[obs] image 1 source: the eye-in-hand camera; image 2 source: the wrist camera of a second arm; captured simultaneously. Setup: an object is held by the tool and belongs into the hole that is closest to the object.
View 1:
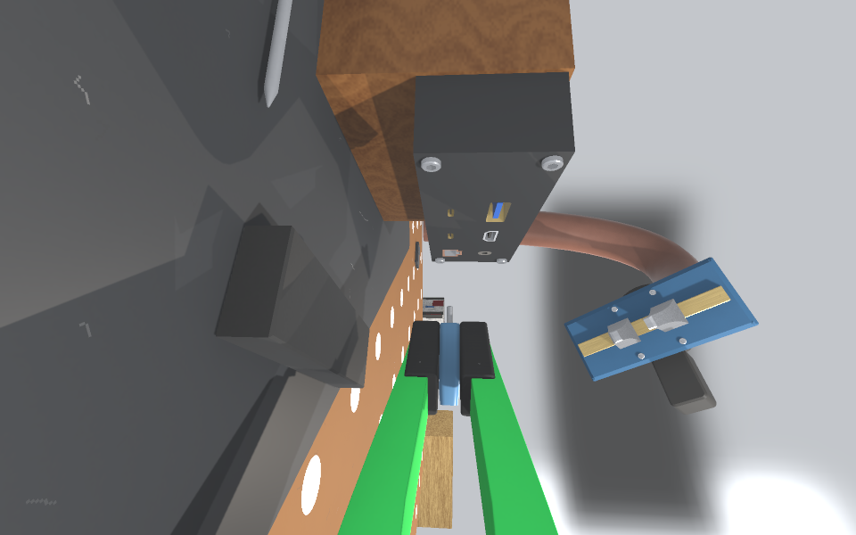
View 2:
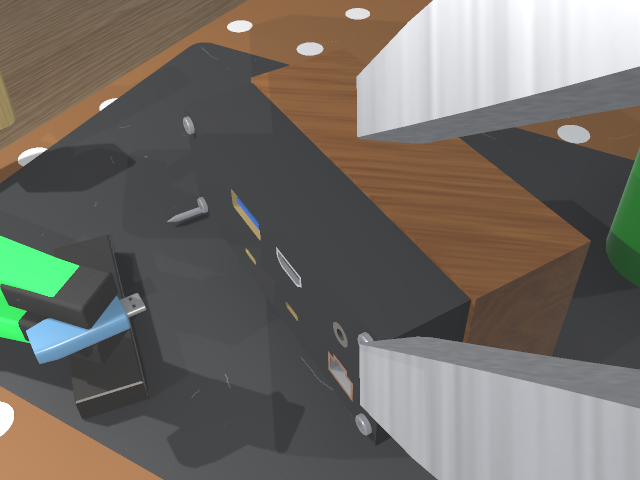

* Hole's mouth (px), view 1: (450, 213)
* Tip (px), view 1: (450, 307)
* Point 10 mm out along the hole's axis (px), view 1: (450, 234)
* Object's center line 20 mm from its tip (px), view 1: (449, 356)
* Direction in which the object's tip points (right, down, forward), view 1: [0.03, -0.97, 0.24]
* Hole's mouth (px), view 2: (250, 256)
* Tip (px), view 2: (142, 301)
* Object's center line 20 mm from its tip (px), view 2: (85, 324)
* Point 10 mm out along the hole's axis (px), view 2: (225, 266)
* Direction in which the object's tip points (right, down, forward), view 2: [0.86, -0.37, 0.36]
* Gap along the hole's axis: 42 mm
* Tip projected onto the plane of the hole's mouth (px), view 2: (250, 255)
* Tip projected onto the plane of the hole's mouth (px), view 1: (450, 212)
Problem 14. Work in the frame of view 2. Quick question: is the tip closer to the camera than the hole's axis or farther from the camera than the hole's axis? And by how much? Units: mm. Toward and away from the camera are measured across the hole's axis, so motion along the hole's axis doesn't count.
0 mm
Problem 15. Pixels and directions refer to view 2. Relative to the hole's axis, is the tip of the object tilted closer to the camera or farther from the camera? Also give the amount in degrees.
0°
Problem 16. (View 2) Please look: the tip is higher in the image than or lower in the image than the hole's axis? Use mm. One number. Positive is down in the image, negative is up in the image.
0
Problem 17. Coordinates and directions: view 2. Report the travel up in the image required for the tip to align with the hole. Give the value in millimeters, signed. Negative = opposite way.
0
